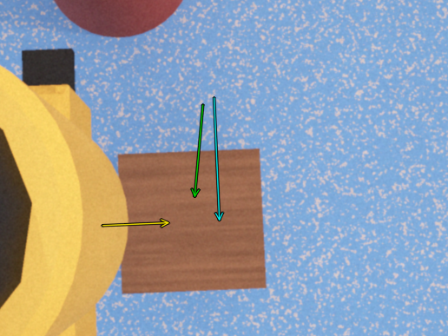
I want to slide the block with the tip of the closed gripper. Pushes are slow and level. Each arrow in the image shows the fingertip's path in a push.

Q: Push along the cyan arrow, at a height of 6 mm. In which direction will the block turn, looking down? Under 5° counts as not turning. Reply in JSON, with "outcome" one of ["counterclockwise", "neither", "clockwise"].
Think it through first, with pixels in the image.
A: The push goes from [214, 97] to [219, 219].
In the image, it goes mostly down.
The center of mass is at [192, 221].
The push's line passes right of the center of mass.
Pushing down, right of the center of mass, turns it clockwise.
Answer: {"outcome": "clockwise"}
